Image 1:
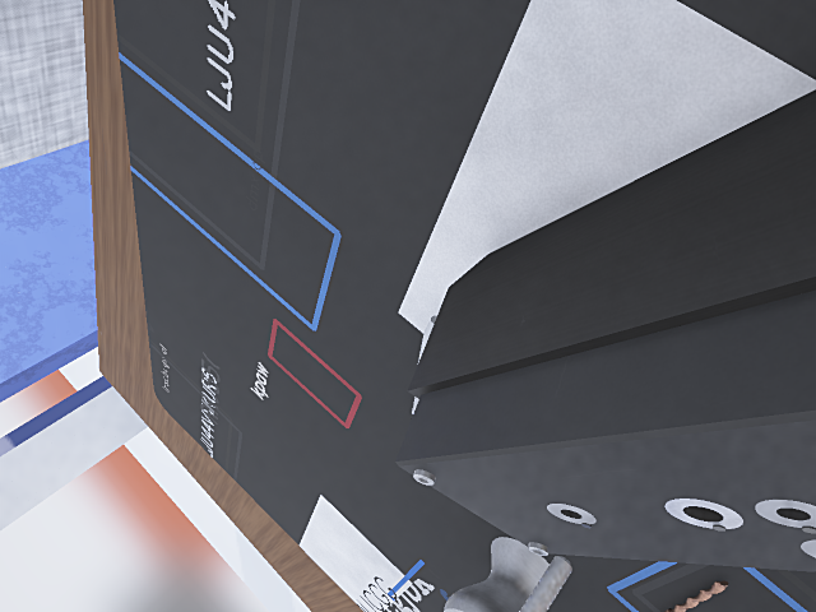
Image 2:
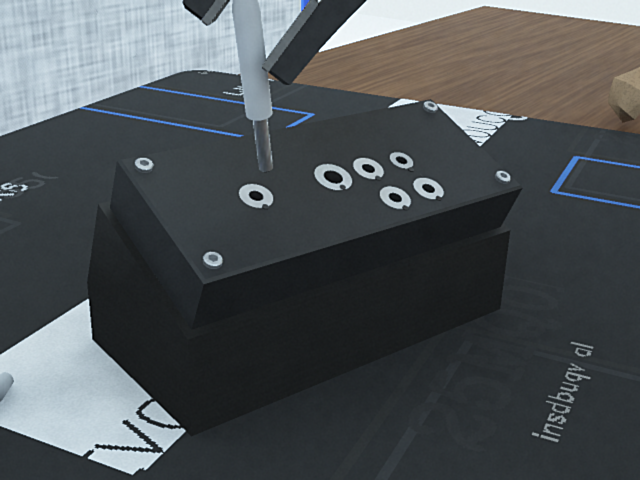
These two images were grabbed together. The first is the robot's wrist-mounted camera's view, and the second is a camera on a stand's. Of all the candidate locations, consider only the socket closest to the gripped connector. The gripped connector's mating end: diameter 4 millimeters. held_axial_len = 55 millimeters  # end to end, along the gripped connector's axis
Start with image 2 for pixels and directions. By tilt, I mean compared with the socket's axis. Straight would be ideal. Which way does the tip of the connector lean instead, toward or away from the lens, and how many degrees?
Toward the lens, 2°

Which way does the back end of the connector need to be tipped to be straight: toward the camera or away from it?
The back end needs to be tipped toward the camera.

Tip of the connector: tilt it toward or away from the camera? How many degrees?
Away, 2°

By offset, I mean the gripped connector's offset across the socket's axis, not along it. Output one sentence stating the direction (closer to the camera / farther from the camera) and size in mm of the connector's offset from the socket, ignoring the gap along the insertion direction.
The connector is 0.8 mm farther from the camera.

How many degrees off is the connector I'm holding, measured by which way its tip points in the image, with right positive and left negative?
20°

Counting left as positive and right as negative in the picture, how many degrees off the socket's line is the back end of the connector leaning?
20°

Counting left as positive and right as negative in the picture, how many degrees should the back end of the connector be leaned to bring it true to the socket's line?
-20°
